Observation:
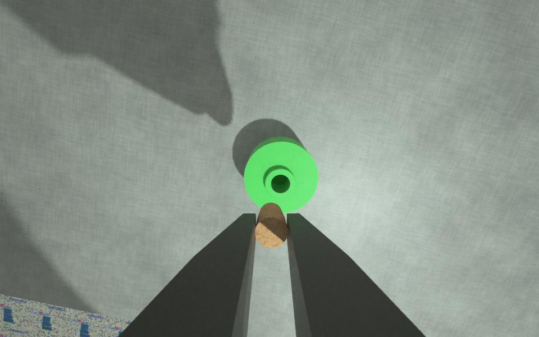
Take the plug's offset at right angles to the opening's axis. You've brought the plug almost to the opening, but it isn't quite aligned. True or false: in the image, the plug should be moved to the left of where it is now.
False
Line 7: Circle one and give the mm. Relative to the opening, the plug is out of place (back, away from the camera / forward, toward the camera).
Forward, toward the camera, 3 mm
